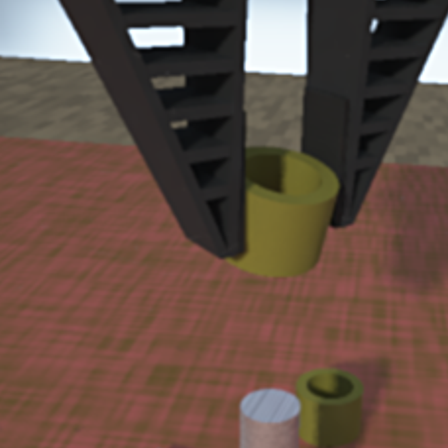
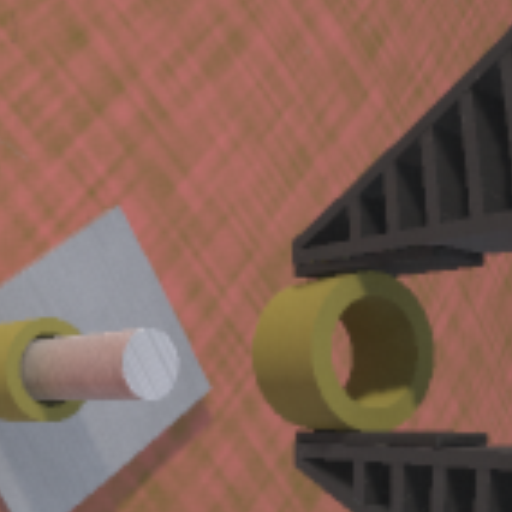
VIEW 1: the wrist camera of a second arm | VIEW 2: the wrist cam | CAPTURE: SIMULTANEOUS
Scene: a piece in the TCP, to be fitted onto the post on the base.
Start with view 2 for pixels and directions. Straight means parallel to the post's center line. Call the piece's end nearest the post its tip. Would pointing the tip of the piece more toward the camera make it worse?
No

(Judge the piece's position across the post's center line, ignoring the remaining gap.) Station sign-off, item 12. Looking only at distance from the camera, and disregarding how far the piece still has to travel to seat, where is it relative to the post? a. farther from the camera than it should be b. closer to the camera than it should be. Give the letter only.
a

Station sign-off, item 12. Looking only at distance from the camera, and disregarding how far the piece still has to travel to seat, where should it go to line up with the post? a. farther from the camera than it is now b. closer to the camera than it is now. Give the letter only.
b

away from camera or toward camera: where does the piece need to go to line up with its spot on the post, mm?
toward camera, 2 mm
